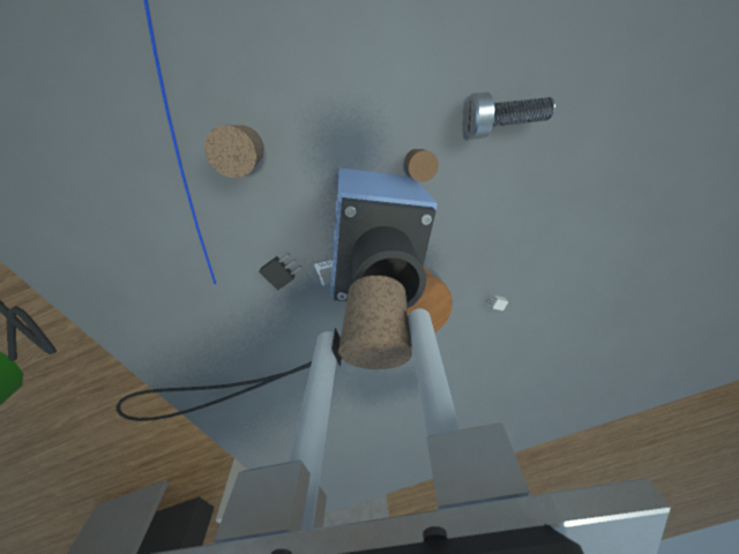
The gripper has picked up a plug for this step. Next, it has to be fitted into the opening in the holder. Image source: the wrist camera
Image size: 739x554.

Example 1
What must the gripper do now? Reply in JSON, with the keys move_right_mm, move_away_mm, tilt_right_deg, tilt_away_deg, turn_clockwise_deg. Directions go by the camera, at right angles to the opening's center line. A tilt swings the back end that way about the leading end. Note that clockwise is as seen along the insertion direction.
{"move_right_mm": 8.0, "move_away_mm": 0.2, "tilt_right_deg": 10, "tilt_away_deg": -19, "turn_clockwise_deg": 0}

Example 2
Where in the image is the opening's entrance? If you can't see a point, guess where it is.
(390,284)

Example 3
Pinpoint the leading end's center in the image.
(376,293)

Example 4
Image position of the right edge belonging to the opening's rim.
(419,278)

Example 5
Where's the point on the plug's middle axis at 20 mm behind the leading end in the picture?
(376,327)

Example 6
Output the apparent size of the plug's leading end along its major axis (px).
56

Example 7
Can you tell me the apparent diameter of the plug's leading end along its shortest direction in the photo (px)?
34

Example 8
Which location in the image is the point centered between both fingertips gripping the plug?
(372,327)

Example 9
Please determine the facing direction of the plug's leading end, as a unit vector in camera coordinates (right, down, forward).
[0.03, -0.76, 0.65]

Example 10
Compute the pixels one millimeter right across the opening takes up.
1.9

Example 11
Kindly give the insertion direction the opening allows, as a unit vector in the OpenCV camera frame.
[-0.08, -0.49, 0.87]
